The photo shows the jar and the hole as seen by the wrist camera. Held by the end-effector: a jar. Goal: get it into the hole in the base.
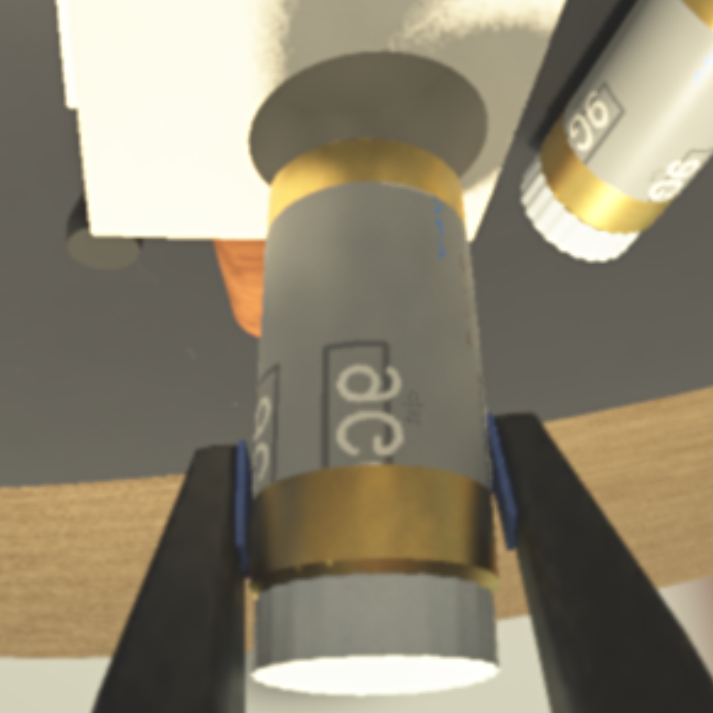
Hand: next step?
Swing the jar's tail end 5 degrees to the right, pivoting on its leading end. Move the jar 12 mm nearer to the camera. Then guide it straight in.
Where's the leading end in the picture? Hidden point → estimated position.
[365, 196]
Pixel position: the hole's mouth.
[368, 140]
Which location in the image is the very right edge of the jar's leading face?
[452, 190]
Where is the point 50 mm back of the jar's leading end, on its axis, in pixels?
[371, 426]
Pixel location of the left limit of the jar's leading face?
[279, 202]
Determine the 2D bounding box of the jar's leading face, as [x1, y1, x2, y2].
[278, 138, 452, 246]
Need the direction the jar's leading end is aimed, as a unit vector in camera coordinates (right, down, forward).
[0.00, -0.73, 0.68]
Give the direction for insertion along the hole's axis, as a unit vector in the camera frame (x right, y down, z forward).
[-0.08, -0.73, 0.68]
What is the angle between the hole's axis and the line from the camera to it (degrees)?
48 degrees
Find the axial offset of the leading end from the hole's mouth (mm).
4 mm
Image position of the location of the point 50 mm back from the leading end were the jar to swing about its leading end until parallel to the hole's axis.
[395, 424]
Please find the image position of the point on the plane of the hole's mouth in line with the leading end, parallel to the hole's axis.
[363, 181]
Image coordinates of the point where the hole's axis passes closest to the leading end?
[371, 155]
